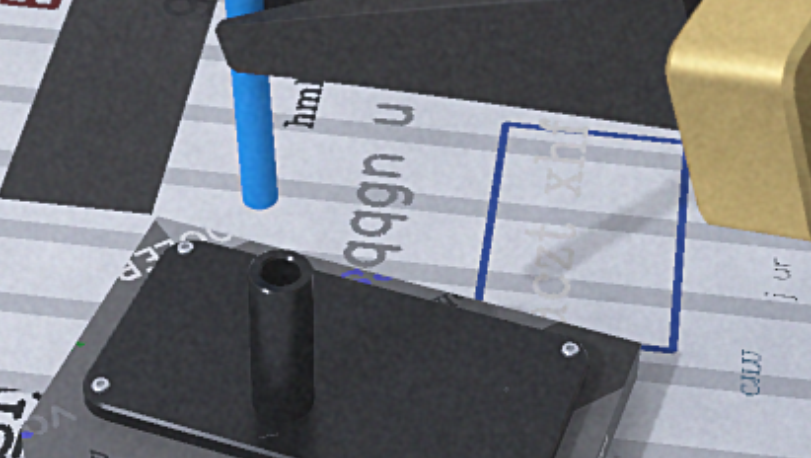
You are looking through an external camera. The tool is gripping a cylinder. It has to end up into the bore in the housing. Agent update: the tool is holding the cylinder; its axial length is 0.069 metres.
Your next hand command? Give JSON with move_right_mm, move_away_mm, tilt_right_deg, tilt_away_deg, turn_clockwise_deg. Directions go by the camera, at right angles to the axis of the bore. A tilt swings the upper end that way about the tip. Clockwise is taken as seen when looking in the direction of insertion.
{"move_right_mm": 4.2, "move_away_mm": -8.9, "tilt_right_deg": 2, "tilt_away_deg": 0, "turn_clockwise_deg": 0}
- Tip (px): (260,199)
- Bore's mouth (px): (280,270)
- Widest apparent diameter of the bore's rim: 39 px
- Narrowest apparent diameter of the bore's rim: 27 px
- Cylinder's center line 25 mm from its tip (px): (253,113)
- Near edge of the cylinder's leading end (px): (260,210)
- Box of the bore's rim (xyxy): [261, 256, 300, 284]
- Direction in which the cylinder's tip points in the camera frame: [0.02, 0.73, 0.69]
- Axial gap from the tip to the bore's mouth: 13.5 mm
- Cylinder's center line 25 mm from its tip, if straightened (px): (258,113)
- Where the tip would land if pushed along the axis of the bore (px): (261,243)
